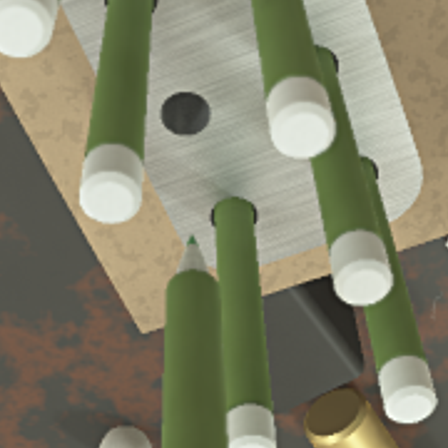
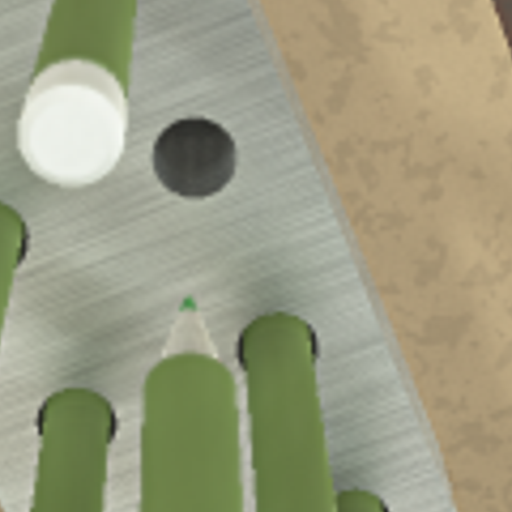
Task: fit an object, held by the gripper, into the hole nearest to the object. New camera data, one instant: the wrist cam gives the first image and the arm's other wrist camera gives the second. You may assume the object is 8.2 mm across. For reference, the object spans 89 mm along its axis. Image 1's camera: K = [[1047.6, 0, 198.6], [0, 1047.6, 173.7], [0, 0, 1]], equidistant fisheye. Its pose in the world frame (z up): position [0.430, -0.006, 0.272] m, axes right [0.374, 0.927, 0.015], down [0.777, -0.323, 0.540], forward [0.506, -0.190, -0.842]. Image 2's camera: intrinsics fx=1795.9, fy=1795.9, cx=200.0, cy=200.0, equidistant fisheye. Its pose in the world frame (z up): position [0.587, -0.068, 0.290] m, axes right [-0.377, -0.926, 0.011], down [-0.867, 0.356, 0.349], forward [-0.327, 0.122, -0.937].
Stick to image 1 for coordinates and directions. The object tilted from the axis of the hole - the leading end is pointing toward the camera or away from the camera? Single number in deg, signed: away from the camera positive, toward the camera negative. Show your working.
If it were straight, the object would be seen about 36° from end-on
It's seen about 30° from end-on
Its tail end leans 36 - 30 = 6° toward the camera, so its leading end points away from the camera
Final answer: 6
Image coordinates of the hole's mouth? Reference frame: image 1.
(185, 114)
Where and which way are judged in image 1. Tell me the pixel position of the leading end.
(192, 237)
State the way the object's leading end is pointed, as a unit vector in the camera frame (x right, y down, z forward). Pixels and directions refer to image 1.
[-0.01, -0.45, 0.89]
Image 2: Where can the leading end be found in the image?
(188, 299)
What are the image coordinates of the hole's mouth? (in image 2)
(194, 158)
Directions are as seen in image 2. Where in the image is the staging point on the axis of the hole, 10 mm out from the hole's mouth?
(195, 187)
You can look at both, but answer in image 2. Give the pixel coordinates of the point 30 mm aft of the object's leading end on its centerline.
(191, 483)
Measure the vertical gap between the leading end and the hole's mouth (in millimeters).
41.0 mm
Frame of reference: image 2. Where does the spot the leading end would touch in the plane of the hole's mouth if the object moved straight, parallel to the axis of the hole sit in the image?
(186, 157)
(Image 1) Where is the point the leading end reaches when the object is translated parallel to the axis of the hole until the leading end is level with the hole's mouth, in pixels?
(190, 114)
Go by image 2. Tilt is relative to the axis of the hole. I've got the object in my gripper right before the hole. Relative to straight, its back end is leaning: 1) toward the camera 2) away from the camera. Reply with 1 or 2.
2
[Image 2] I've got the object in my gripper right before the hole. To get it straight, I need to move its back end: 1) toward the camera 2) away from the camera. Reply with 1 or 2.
1
